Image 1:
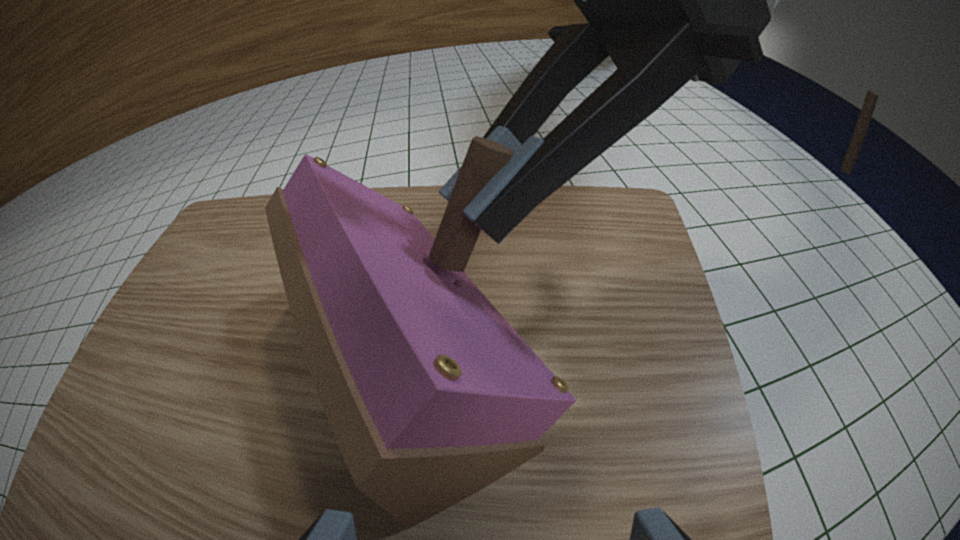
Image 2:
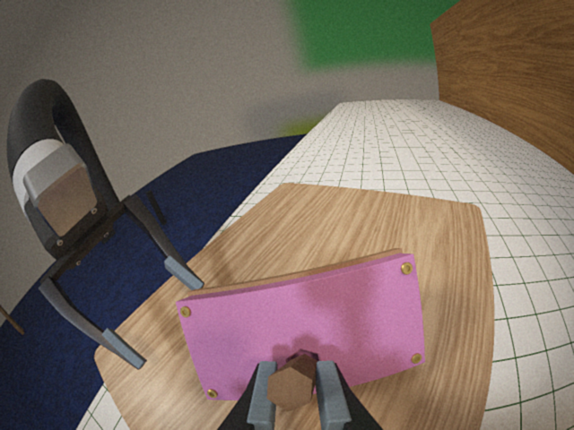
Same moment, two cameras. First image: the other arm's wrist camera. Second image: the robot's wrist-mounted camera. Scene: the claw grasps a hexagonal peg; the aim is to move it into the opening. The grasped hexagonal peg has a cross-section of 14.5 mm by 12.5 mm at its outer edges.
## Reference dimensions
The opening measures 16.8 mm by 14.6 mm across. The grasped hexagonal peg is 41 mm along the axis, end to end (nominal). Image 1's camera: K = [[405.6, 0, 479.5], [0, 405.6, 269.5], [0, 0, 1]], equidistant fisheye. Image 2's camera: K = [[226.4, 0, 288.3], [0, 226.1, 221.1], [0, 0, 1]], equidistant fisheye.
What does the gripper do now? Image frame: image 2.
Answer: Swing the hexagonal peg's back end 5.5° right and 21.2° to the far side, pivoting on its tip. Roll it 12.5° counterclockwise, as seen from its back end. Then slide it straight in.
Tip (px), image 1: [448, 260]
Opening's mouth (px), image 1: [441, 270]
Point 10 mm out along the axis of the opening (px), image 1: [459, 247]
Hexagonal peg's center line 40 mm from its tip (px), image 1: [491, 149]
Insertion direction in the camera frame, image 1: [-0.61, 0.77, 0.19]
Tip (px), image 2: [303, 368]
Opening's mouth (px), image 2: [304, 364]
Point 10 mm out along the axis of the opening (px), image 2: [304, 375]
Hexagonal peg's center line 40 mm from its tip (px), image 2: [289, 388]
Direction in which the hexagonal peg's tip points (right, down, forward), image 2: [0.16, 0.46, 0.87]
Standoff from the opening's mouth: 4.3 mm
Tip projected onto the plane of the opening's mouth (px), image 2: [304, 363]
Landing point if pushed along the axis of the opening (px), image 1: [440, 270]
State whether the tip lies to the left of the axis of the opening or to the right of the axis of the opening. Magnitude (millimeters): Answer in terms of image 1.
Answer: Left, 0.4 mm
